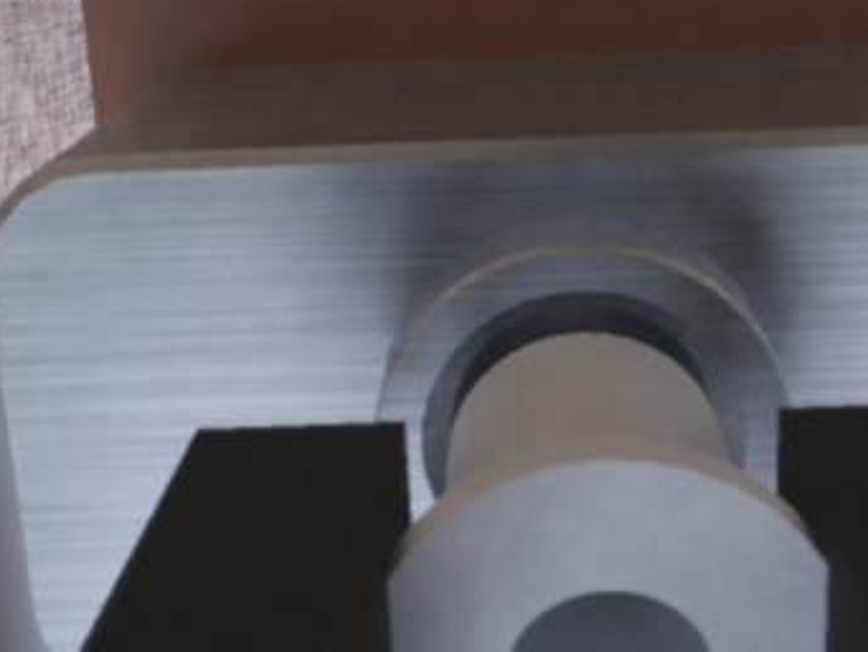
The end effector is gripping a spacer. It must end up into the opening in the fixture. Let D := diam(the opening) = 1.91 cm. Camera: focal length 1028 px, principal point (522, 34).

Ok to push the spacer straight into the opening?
Yes. It's lined up and straight, so slide it straight in.
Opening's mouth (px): (584, 442)
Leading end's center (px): (585, 458)
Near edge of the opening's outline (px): (570, 318)
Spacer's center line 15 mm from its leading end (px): (603, 624)
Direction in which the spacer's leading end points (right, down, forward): [-0.01, -0.20, 0.98]
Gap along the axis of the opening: 1.8 mm
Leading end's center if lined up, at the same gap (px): (585, 457)
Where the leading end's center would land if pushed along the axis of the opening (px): (583, 443)
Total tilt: 0°
